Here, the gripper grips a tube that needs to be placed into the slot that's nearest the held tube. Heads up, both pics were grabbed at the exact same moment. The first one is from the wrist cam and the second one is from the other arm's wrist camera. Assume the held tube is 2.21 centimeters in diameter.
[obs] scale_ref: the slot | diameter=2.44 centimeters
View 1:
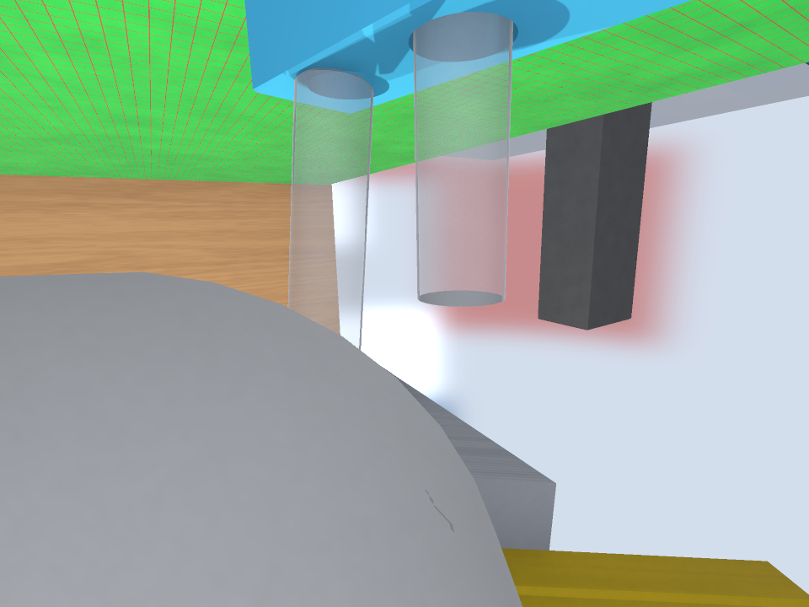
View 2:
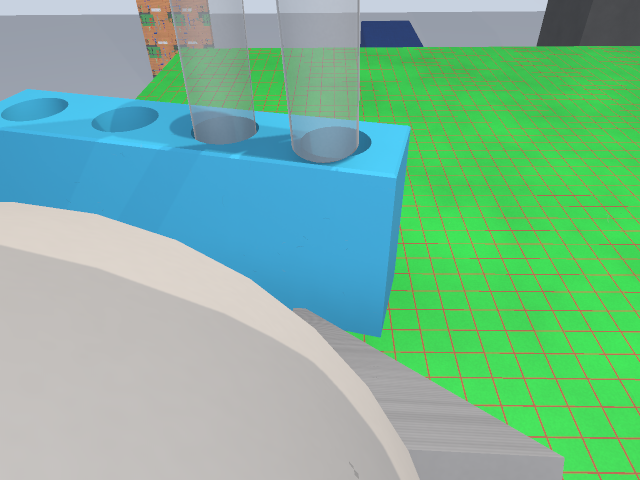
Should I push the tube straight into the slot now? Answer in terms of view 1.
No. Swing the tube's rear end 5° to the right and 5° away from the viewer, pivoting on its tip. Move the tube 0.4 cm to the right and 0.6 cm away from the viewer. Then slide it straight in.
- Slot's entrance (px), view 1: (348, 86)
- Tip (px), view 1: (334, 85)
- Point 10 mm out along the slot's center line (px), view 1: (350, 122)
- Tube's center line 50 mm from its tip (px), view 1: (327, 262)
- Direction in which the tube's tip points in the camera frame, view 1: [0.06, -0.99, -0.10]
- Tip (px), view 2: (325, 145)
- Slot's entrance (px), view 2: (335, 141)
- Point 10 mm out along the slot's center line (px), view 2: (336, 113)
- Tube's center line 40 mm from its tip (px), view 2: (318, 19)
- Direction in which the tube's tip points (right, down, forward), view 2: [0.05, 0.72, 0.70]
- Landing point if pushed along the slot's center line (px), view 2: (325, 149)
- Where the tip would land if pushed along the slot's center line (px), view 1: (334, 79)

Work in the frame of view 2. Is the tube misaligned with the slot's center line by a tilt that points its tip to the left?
No

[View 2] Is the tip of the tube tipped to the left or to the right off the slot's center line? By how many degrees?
Right, 2°
